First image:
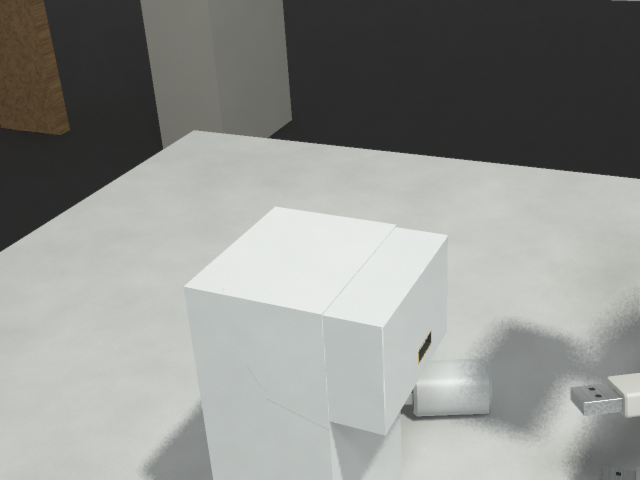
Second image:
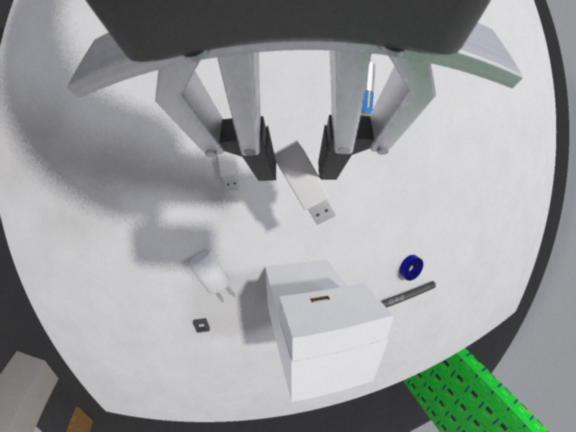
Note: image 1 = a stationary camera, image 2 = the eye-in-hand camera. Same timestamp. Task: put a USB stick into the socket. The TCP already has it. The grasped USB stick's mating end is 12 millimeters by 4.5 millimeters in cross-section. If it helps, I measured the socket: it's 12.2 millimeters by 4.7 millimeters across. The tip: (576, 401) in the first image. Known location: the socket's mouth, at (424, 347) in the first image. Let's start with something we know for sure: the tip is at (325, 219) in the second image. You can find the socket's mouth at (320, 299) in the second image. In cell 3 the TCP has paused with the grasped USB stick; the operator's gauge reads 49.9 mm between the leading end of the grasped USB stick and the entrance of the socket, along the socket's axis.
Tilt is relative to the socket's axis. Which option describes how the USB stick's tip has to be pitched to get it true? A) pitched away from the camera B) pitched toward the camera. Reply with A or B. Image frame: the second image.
B

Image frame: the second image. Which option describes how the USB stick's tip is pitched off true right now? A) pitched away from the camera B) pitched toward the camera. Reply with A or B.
A

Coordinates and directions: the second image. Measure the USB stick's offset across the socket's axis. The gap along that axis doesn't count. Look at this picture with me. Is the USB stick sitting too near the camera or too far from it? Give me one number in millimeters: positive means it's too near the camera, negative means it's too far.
-7 mm

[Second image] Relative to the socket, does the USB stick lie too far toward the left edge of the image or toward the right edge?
It lies too far toward the right edge.

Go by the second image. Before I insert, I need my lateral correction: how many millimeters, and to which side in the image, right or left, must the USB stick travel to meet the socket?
1 mm, left

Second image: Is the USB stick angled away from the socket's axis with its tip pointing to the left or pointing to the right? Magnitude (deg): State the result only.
Right, 27°

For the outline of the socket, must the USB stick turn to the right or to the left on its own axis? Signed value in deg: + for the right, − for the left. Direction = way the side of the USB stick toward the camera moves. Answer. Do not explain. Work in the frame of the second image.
14

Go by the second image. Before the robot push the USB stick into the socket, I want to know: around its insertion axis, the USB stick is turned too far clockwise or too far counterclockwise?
Too far clockwise
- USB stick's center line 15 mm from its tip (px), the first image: (625, 395)
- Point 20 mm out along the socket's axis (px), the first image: (484, 359)
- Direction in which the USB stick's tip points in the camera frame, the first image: [-0.99, 0.11, -0.04]
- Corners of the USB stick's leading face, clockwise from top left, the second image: (316, 222), (334, 212), (336, 216), (316, 225)
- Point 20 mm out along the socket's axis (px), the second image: (321, 271)
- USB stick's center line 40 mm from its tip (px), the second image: (291, 157)
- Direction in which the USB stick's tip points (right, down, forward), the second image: [0.50, 0.79, 0.35]
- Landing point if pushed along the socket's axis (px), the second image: (322, 293)
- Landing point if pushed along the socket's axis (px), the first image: (421, 367)

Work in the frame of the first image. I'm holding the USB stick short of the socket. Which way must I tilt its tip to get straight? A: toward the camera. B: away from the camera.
B

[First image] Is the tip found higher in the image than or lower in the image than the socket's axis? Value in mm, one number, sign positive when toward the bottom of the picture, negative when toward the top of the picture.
7

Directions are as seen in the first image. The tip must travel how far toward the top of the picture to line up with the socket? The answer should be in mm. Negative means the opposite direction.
7
